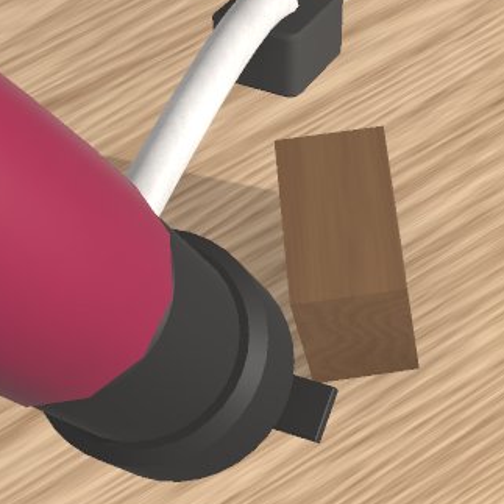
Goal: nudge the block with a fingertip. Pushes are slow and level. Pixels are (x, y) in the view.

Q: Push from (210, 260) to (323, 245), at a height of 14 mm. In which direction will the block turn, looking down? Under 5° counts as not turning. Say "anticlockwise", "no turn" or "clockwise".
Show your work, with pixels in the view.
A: In the view, it goes mostly right.
The center of mass is at (348, 256). Projected to the push's height, it's at (353, 282).
The push's line passes above the center of mass.
Pushing right, above the center of mass, turns it clockwise.
Answer: clockwise
